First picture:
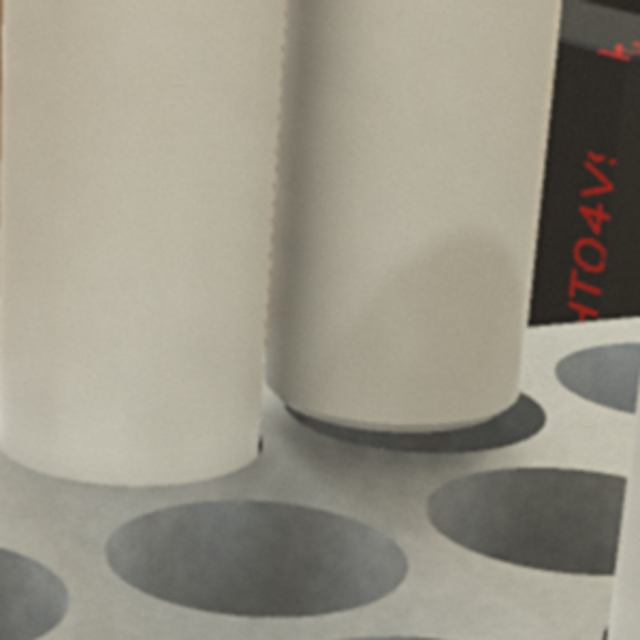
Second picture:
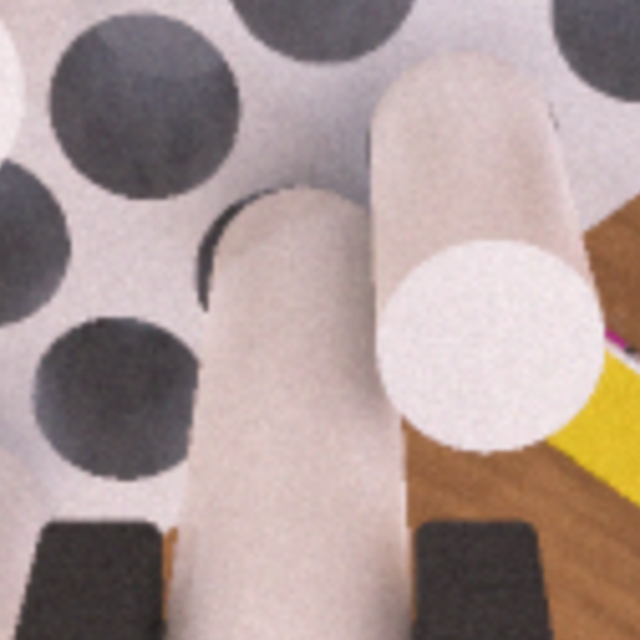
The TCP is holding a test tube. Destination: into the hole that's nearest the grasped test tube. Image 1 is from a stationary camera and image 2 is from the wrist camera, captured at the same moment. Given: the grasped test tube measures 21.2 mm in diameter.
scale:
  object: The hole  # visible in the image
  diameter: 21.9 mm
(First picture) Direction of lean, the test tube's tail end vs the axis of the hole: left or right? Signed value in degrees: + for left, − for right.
0.0
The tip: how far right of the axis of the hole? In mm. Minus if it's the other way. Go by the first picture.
-2
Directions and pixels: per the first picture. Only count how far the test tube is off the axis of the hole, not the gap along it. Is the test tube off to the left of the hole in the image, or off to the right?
It's off to the left.
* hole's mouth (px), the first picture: (414, 408)
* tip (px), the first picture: (389, 392)
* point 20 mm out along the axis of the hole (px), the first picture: (435, 173)
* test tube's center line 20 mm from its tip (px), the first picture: (409, 156)
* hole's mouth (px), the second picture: (286, 276)
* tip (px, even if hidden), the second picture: (303, 271)
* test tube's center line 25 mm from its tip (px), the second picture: (300, 359)
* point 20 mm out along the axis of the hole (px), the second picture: (283, 345)
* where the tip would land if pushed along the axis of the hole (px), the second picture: (303, 266)
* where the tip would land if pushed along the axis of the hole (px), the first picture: (388, 409)
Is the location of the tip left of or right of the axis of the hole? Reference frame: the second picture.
right
